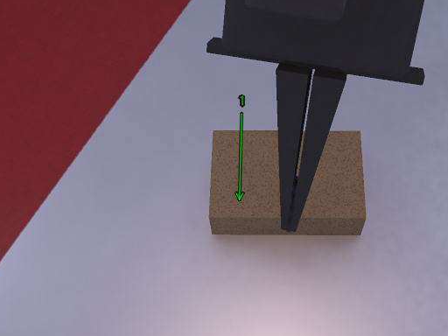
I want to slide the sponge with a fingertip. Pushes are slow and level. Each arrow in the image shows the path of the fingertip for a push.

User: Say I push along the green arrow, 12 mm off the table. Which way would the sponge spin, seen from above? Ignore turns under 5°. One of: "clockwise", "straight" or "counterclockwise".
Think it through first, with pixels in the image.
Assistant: The push goes from (241, 113) to (239, 199).
In the image, it goes mostly down.
The center of mass is at (286, 182).
The push's line passes left of the center of mass.
Pushing down, left of the center of mass, turns it counterclockwise.
Answer: counterclockwise
